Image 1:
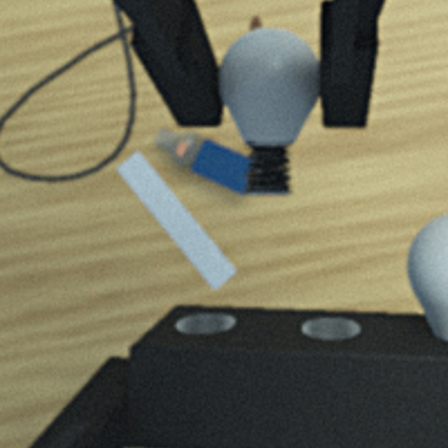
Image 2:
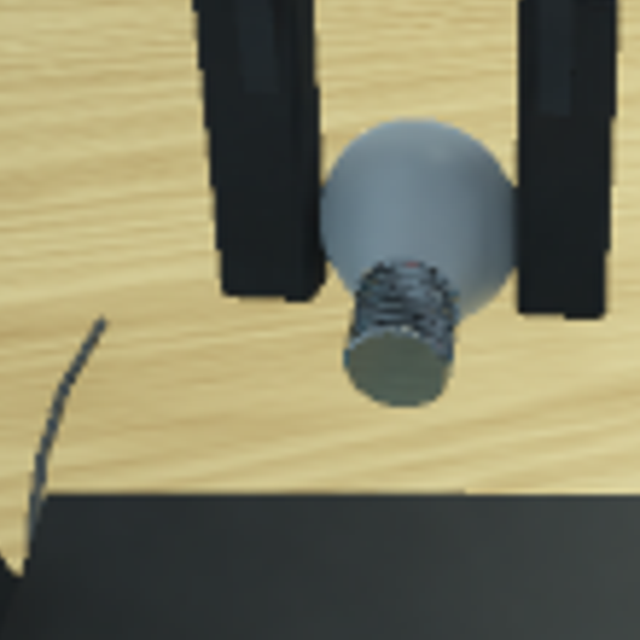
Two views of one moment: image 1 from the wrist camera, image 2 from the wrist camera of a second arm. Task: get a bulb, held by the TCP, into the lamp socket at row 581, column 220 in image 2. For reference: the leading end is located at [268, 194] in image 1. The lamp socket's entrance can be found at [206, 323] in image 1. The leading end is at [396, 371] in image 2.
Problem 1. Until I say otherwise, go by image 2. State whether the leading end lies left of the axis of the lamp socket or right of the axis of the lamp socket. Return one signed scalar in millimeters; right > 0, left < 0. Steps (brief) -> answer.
Leading end at [396, 371], lamp socket at [220, 581]
Gap along the axis ≈ 30.0 mm
Pushed straight in, it lands at [362, 583]
Its miss has a component of 139.7 px right
Scale that way ≈ 10.51 px/mm
Offset = 139.7 / 10.51 = 13.3 mm
Answer: +13.3

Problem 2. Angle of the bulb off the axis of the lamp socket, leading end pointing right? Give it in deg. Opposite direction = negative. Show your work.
Leading end at [396, 371]
30 mm back along its center line: [425, 207]
If it were straight, that would be at [423, 200]
The difference has a component of 3.0 px right
At about 8.39 px/mm, that's 3.0 / 8.39 = 0.4 mm
Its rear end leans asin(0.4 / 30) = 1° that way, so its leading end points left
Answer: -1

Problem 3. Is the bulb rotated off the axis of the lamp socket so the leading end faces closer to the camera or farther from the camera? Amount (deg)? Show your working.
Leading end at [396, 371]
30 mm back along its center line: [425, 207]
If it were straight, that would be at [423, 200]
The difference has a component of 6.4 px farther from the camera
At about 6.65 px/mm, that's 6.4 / 6.65 = 1.0 mm
Its rear end leans asin(1.0 / 30) = 2° that way, so its leading end points closer to the camera
Answer: 2° closer
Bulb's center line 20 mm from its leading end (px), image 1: [270, 107]
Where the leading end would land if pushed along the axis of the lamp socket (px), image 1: [266, 325]

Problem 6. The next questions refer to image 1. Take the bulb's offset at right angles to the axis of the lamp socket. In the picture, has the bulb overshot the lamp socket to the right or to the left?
It has overshot to the right.

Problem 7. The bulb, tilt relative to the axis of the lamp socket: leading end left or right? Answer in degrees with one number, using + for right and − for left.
-1
